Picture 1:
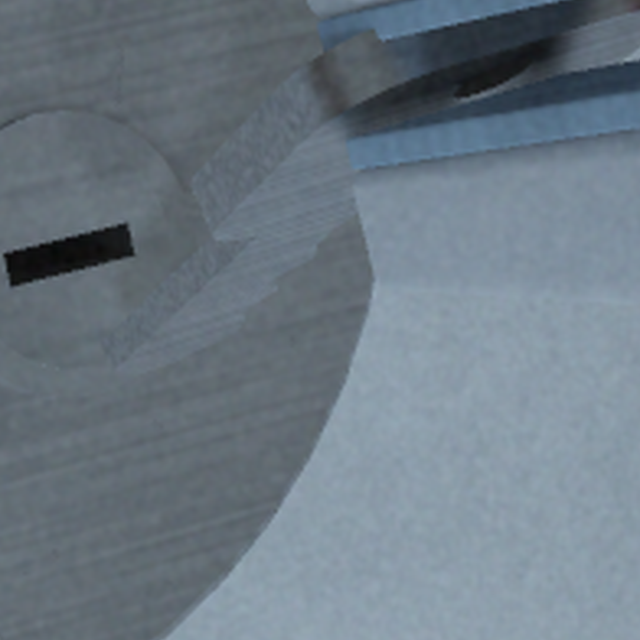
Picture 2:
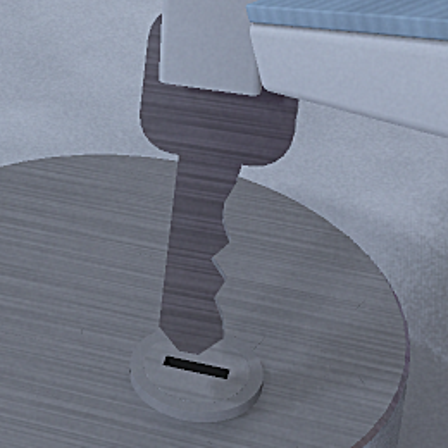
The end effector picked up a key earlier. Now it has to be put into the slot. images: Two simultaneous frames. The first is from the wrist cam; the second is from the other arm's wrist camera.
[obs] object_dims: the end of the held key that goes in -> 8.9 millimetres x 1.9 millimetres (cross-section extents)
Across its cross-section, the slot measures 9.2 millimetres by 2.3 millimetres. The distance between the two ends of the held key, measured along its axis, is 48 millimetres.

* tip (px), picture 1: [151, 353]
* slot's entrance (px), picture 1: [69, 254]
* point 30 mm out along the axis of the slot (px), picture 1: [307, 227]
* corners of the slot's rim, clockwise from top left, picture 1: [2, 253], [127, 222], [134, 255], [10, 287]
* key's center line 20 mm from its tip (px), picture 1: [280, 235]
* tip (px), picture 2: [189, 350]
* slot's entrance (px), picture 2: [196, 367]
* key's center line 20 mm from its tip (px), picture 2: [206, 211]
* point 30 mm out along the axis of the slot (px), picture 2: [209, 194]
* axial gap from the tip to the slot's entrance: 8 mm
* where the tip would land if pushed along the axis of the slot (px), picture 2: [186, 397]
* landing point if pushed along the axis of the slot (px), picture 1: [91, 355]

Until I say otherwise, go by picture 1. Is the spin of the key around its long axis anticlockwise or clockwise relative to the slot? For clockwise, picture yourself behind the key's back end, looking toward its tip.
anticlockwise

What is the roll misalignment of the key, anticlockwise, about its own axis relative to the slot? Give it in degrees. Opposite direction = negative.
3

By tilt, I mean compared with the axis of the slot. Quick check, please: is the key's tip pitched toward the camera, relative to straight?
No

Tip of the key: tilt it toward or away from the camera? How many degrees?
Toward, 4°

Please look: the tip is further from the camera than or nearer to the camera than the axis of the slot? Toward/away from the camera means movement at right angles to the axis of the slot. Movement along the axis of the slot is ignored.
further

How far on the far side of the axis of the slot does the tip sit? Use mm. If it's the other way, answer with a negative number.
1

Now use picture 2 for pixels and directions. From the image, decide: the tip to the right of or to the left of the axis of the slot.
left

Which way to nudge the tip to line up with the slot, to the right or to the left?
right
